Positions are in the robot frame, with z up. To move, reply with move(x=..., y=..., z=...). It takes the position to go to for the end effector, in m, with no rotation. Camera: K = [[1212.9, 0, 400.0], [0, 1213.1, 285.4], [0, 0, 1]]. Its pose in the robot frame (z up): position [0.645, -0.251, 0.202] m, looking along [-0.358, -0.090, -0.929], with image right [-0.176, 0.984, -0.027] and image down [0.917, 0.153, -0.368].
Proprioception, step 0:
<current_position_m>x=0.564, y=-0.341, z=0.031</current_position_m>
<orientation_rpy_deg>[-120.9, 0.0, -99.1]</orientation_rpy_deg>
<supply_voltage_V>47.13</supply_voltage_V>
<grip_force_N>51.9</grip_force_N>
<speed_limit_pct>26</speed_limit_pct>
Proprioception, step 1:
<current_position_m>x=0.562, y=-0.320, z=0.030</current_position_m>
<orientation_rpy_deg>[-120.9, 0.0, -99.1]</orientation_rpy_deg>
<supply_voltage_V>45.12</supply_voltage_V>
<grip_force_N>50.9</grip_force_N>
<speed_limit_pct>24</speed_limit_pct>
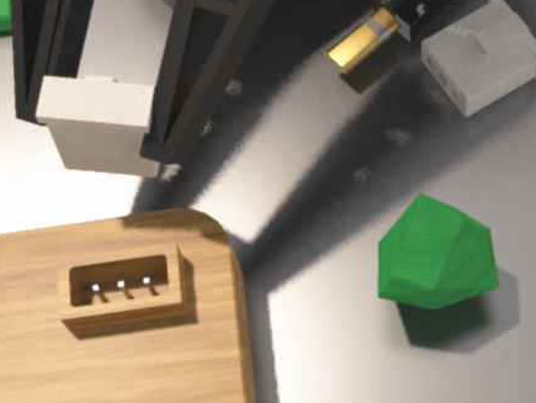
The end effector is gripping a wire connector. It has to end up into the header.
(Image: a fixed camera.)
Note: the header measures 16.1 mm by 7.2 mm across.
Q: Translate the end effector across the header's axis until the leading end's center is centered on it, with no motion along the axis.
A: move(x=0.583, y=-0.314, z=0.030)
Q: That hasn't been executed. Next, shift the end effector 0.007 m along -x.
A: move(x=0.555, y=-0.320, z=0.030)
